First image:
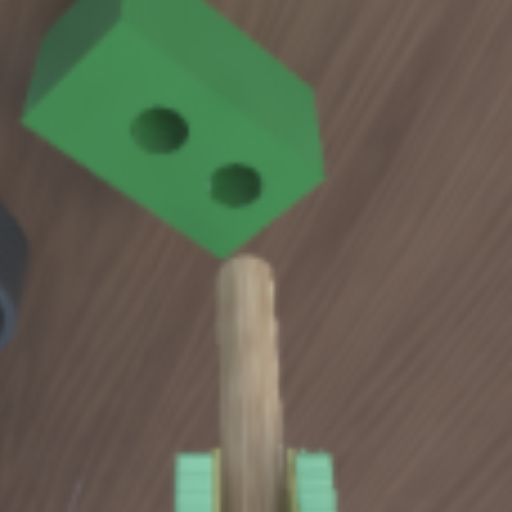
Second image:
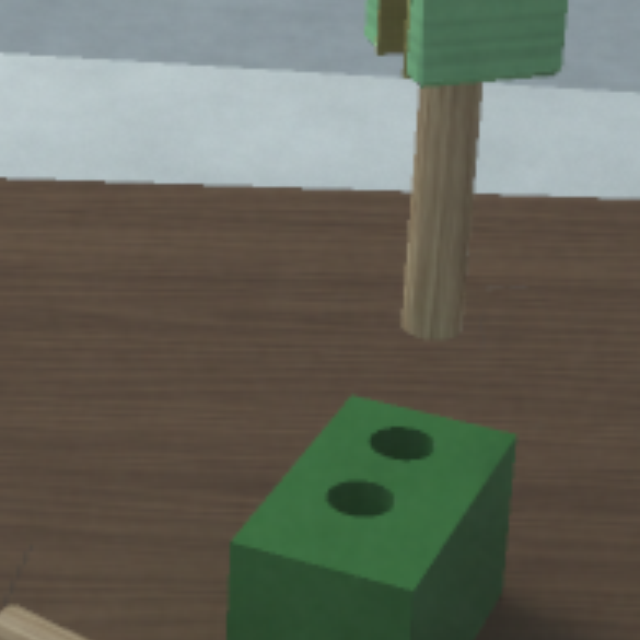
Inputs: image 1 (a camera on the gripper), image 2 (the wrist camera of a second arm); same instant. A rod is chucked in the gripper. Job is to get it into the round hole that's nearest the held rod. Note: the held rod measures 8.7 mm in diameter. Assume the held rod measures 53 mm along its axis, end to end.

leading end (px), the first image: [245, 275]
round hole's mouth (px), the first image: [235, 186]
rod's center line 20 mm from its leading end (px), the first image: [248, 371]
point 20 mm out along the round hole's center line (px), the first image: [237, 267]
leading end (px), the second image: [432, 326]
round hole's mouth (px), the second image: [402, 443]
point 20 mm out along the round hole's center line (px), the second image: [411, 319]
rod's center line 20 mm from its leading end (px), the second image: [442, 198]
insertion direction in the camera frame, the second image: [-0.04, 0.93, 0.36]
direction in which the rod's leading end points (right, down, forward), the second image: [-0.04, 0.93, 0.36]
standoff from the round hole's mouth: 17.7 mm
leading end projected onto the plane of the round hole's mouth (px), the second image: [423, 435]
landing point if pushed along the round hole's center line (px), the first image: [242, 204]
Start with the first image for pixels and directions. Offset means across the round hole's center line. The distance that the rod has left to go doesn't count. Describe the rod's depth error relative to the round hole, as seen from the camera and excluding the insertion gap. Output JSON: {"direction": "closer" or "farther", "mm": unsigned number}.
{"direction": "farther", "mm": 4.1}
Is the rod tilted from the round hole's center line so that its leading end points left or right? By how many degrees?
0.2° right
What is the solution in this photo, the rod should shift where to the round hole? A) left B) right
A
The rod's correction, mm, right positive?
-1.3 mm
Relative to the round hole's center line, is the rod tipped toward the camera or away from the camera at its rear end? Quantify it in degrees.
0.1° away
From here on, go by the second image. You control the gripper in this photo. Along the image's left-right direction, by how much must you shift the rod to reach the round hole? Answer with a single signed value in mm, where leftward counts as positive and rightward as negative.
+3.0 mm
